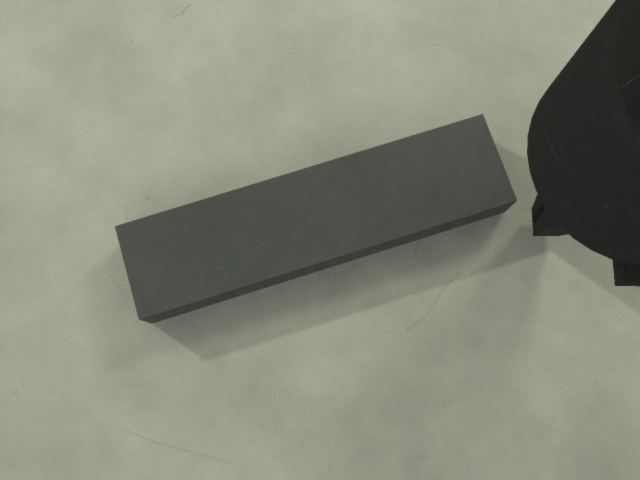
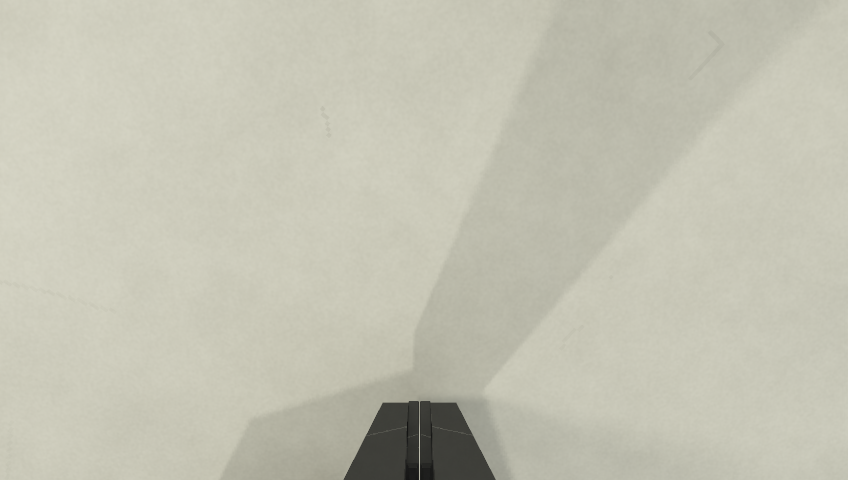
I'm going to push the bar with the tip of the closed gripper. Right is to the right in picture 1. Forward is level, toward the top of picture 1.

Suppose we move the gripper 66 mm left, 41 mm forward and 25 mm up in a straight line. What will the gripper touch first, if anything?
The bar
